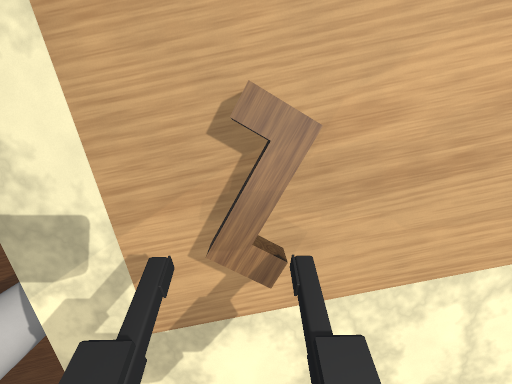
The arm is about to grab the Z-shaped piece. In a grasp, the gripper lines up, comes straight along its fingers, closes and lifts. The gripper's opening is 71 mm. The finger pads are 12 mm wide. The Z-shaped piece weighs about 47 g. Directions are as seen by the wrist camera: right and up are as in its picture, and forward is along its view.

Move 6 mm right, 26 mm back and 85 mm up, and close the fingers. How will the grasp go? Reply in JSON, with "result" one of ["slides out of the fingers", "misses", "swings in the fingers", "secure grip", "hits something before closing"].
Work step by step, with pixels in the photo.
Open fingertips: [166, 103] and [310, 104]
Their height above the table: 40 mm
Way in: clear.
Between the pads: nothing. They close 17 mm short of it.
Answer: {"result": "misses"}

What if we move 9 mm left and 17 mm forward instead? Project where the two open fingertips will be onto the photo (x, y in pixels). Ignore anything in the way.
[167, 254] and [273, 253]
